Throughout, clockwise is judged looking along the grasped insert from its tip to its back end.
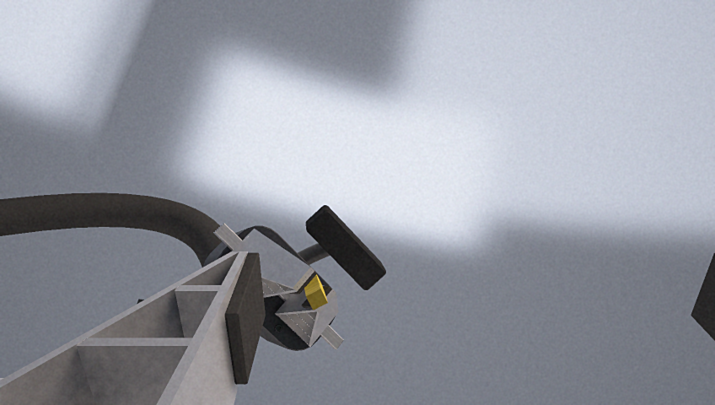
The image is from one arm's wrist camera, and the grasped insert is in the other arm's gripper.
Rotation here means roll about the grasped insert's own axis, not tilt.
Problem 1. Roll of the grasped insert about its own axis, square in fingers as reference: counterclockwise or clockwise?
clockwise
